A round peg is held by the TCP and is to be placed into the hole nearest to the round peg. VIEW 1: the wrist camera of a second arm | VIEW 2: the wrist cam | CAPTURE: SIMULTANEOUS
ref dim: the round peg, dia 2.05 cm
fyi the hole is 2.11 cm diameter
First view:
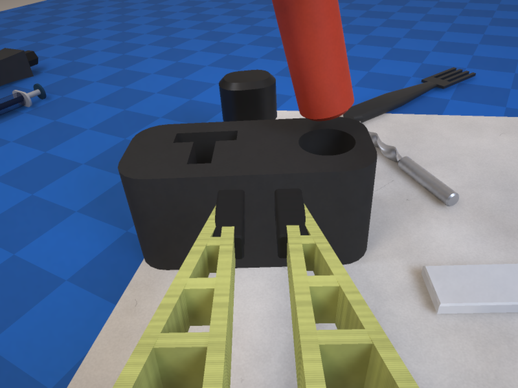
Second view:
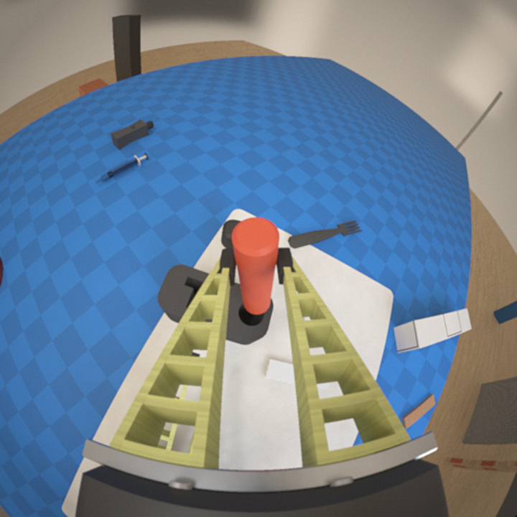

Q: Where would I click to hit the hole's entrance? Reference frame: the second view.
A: [251, 313]
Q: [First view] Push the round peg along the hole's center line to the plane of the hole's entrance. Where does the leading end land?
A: [326, 132]
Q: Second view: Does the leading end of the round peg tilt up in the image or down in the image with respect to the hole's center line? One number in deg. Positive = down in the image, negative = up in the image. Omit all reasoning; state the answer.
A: +2
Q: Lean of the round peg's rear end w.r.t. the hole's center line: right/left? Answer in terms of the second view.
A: left
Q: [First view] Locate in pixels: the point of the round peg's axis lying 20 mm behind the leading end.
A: [316, 58]
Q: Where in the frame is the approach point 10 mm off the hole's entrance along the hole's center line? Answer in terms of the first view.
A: [327, 116]
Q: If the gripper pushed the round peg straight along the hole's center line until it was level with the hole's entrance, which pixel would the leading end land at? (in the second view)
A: [254, 305]
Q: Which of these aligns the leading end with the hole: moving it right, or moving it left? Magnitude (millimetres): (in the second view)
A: 3 mm left
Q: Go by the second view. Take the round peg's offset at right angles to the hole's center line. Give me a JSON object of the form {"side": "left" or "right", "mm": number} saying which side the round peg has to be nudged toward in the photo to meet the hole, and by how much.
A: {"side": "left", "mm": 3}
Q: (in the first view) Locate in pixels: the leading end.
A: [327, 110]
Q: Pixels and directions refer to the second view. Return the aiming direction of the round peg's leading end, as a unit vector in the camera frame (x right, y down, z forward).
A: [0.01, 0.51, 0.86]
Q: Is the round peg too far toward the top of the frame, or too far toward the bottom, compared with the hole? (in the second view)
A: Too far toward the top
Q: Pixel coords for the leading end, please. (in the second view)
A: [256, 302]
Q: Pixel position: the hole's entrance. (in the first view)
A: [326, 141]
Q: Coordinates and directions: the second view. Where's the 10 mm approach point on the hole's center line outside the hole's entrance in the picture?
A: [253, 310]
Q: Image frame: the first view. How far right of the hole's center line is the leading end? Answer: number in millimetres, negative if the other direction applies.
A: 0
